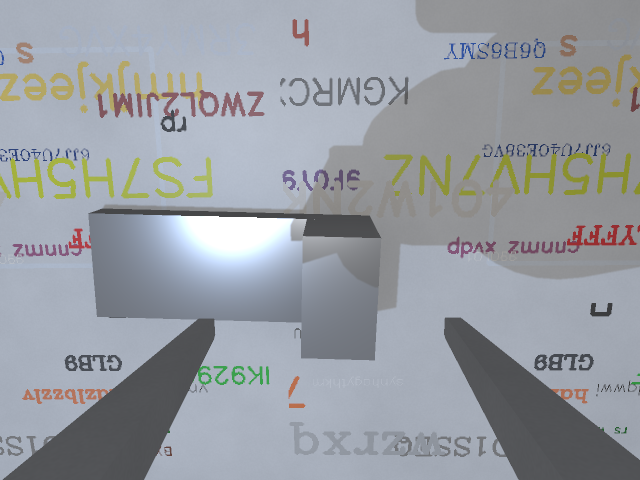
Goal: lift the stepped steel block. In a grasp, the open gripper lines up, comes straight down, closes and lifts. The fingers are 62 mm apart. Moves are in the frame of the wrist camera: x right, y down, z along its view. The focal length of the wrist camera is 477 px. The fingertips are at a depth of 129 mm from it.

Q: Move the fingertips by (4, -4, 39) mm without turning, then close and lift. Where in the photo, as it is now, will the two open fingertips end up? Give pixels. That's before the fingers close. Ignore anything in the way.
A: (250, 296) and (427, 295)

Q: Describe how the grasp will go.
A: The fingers miss it, and close on air.

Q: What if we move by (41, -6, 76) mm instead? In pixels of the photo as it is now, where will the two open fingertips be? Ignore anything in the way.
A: (348, 280) and (493, 279)

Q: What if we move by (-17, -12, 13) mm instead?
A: (166, 278) and (374, 277)

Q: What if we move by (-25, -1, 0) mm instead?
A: (123, 324) and (352, 323)

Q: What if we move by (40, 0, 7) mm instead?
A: (359, 321) and (577, 321)

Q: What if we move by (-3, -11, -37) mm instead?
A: (156, 303) and (477, 301)

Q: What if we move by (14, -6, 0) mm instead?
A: (268, 304) and (498, 303)

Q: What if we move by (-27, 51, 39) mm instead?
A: (161, 450) and (337, 450)

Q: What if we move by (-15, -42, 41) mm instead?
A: (197, 189) and (371, 187)
